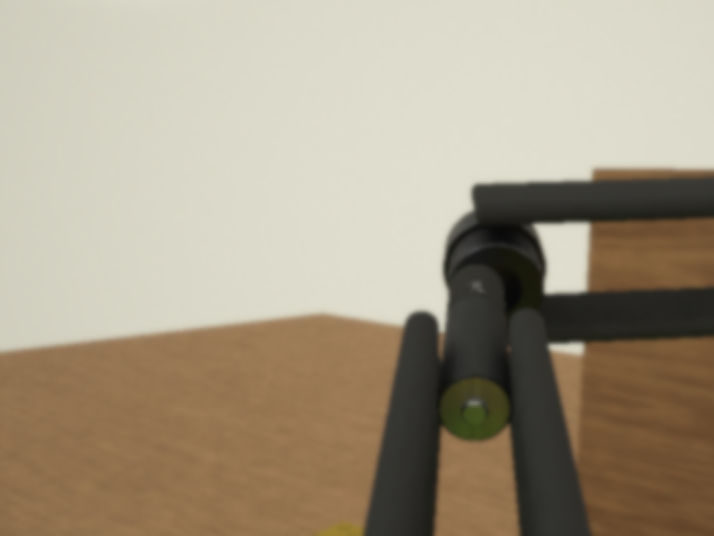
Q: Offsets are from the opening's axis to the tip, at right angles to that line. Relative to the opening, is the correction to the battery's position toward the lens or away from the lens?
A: Away from the lens

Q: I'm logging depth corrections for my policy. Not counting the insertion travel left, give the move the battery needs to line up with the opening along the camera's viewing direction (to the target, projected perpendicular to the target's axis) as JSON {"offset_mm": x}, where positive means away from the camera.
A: {"offset_mm": 4}

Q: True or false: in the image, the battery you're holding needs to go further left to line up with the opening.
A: False
